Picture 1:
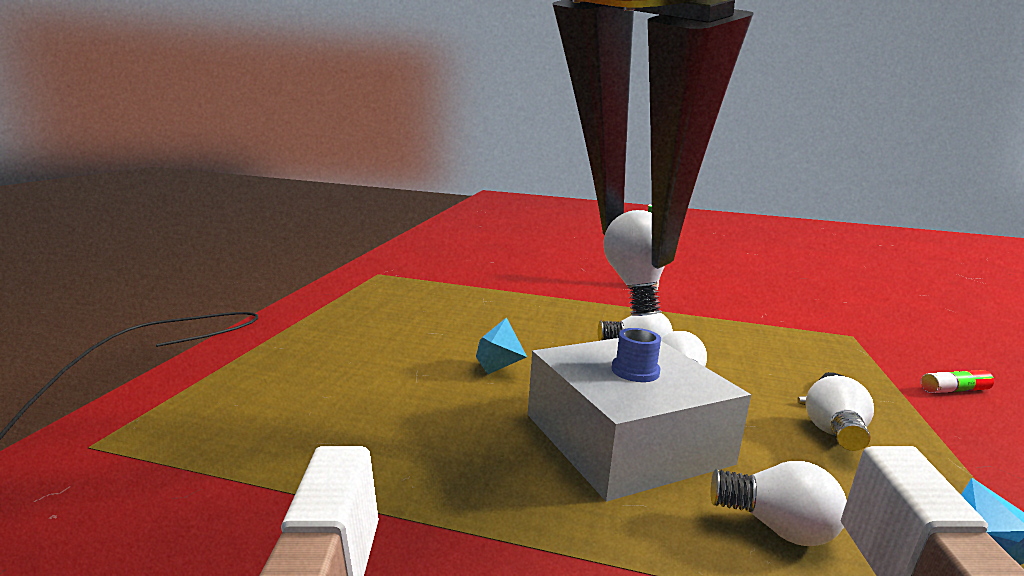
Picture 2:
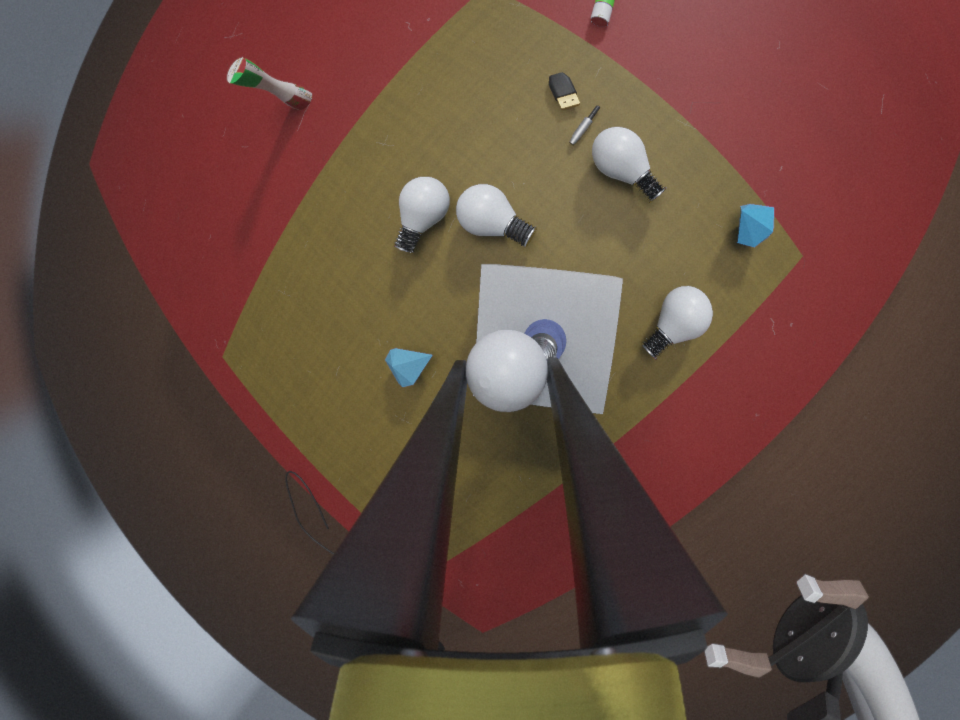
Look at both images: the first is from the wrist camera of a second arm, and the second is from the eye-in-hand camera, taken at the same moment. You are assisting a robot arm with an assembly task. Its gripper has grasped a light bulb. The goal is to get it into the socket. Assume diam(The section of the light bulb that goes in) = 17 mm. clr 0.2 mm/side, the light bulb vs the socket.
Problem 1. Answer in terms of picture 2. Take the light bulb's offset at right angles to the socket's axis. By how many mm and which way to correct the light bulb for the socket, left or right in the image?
1.5 mm left
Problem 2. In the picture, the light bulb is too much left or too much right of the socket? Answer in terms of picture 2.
Too much right
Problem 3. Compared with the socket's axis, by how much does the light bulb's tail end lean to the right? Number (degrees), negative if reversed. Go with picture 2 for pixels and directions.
-20
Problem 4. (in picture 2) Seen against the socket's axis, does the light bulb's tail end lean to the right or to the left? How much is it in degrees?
20 degrees left
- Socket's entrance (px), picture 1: [640, 335]
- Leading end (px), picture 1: [646, 314]
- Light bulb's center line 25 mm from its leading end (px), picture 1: [640, 268]
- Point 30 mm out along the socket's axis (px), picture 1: [647, 284]
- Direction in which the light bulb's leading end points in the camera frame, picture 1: [0.13, 0.99, 0.01]
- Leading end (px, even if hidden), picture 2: [542, 352]
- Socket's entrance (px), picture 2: [542, 348]
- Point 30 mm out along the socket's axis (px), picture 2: [537, 361]
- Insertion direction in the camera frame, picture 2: [0.24, -0.25, 0.94]
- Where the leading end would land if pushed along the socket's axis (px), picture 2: [544, 347]
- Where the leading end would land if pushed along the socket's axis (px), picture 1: [642, 336]
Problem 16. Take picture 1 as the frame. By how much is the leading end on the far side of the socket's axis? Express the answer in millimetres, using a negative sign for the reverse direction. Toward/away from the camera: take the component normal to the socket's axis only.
-0.6
